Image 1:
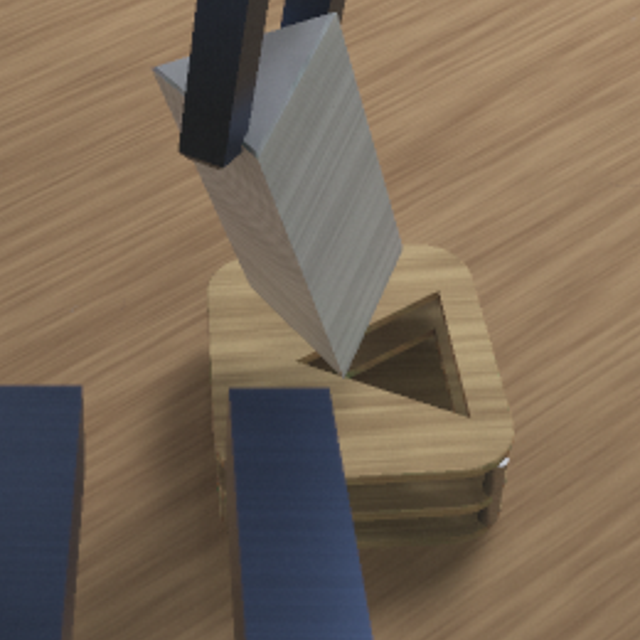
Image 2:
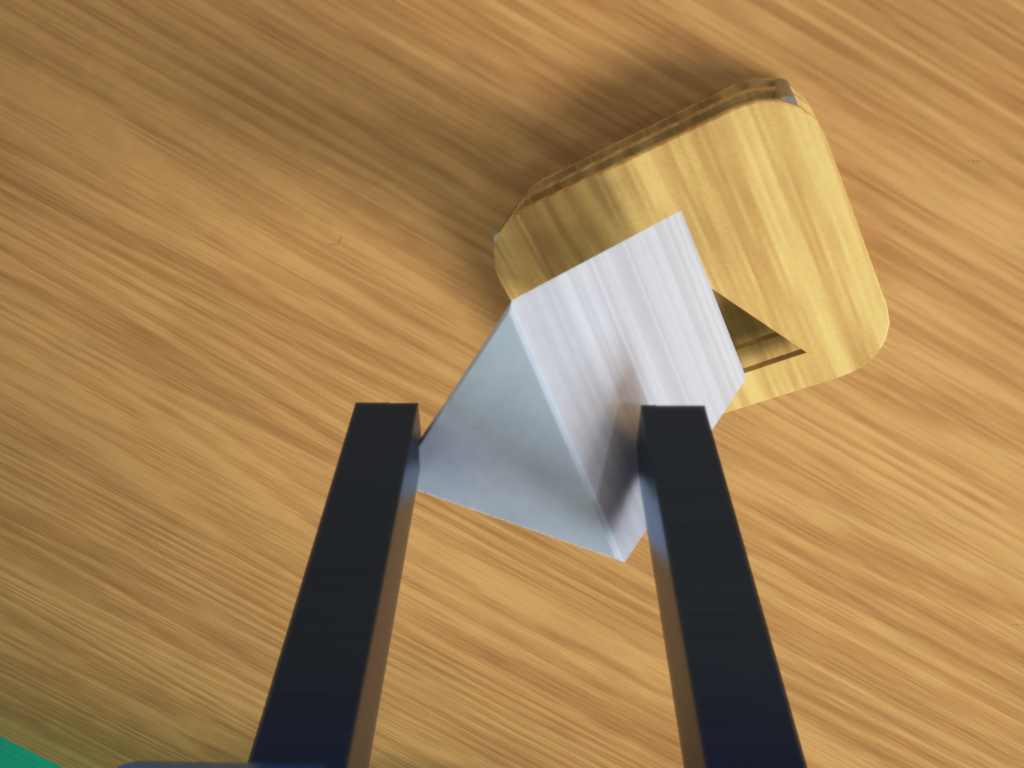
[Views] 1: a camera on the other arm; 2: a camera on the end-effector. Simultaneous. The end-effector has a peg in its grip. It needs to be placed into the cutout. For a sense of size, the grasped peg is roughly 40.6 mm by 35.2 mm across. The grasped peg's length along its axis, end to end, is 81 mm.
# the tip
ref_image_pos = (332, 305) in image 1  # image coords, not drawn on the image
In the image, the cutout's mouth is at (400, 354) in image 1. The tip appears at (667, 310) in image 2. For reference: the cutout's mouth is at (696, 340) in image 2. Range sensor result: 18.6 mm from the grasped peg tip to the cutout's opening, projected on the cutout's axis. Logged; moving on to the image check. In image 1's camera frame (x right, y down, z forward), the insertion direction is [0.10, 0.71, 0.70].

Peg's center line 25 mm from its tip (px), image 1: (309, 244)
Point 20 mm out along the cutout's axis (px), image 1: (404, 298)
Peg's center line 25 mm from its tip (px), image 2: (631, 342)
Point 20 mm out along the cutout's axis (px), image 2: (694, 378)
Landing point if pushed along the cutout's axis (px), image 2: (671, 279)
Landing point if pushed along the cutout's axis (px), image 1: (331, 356)

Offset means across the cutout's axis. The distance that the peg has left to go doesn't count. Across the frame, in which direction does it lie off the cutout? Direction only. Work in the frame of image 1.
left

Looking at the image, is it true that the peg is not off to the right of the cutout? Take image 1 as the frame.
Yes

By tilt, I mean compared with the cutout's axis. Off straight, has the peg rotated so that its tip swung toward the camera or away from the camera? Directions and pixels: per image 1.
Away from the camera

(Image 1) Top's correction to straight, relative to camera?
12° away from the camera.

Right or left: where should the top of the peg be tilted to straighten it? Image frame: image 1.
right

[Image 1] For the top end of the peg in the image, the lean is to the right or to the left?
left

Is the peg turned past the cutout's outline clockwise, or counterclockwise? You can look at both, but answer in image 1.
clockwise

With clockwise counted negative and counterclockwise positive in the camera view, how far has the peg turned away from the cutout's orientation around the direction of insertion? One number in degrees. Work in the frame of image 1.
-30°
